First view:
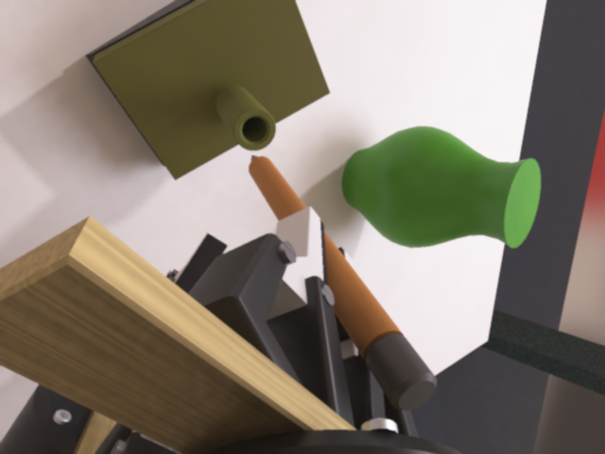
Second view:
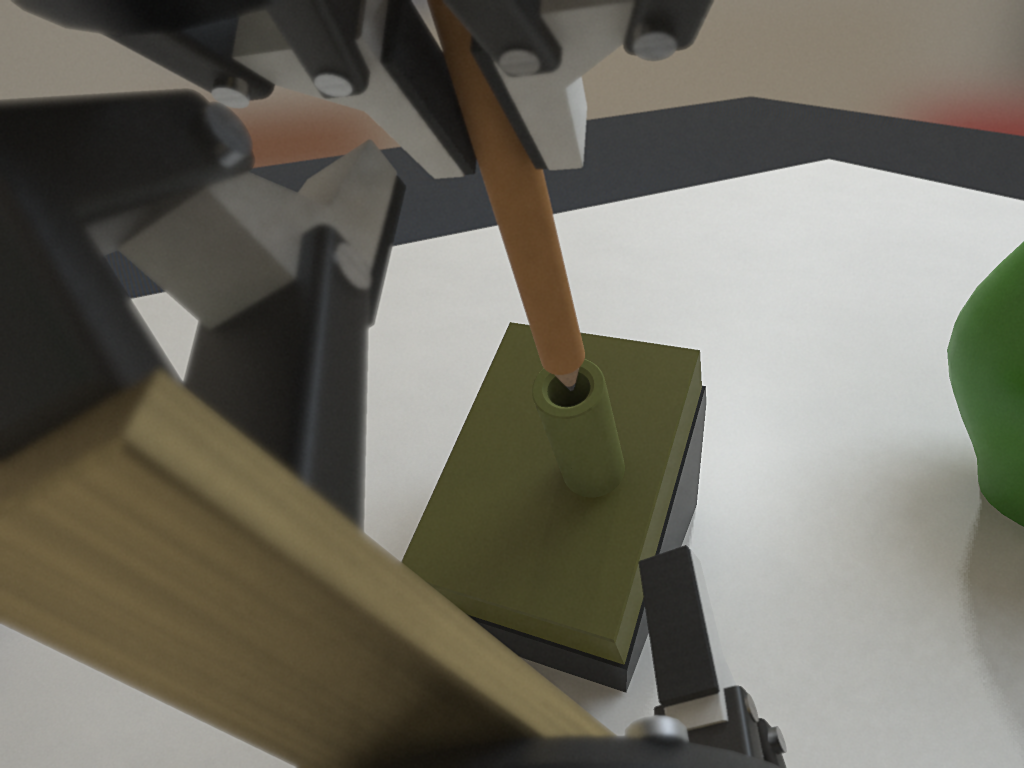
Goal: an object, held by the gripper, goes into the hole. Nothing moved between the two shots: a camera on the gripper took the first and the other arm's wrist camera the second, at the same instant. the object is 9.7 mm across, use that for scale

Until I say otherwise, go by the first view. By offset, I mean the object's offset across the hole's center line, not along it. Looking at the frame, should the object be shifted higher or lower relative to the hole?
Higher
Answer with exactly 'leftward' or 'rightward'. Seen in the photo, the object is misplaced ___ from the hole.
leftward
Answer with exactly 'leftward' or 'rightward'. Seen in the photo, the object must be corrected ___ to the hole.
rightward
